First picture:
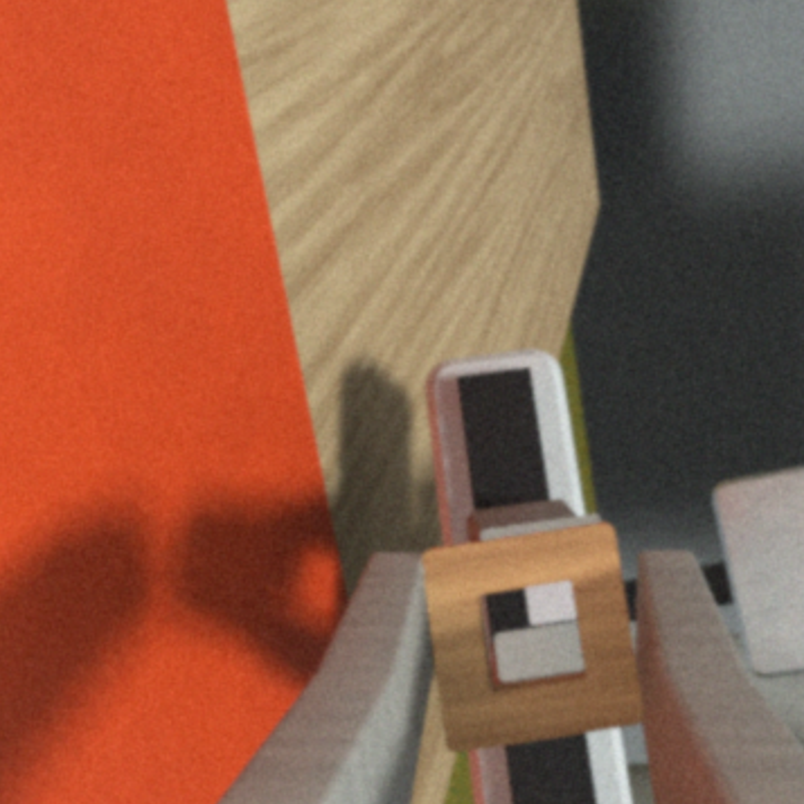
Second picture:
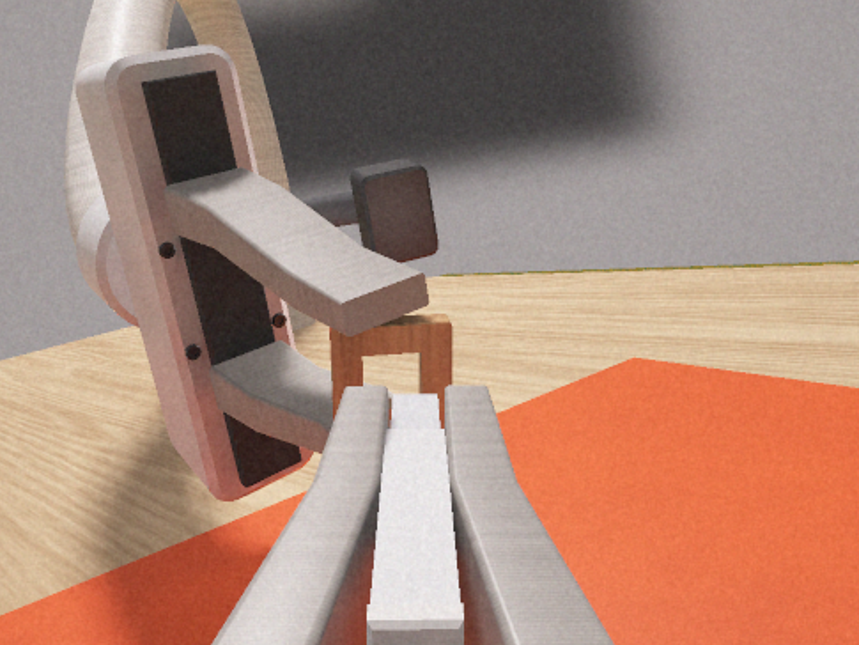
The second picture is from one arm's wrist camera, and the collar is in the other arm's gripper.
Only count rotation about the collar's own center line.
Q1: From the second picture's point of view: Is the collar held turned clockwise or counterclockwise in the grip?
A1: Clockwise

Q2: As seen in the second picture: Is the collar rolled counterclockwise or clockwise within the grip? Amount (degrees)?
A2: 8 deg clockwise

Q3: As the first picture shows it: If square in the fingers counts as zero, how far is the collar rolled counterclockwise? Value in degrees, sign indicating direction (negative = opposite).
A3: 8

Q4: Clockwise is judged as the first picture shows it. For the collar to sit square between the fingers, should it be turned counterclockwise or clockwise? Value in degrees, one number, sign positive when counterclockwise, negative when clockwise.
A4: -8
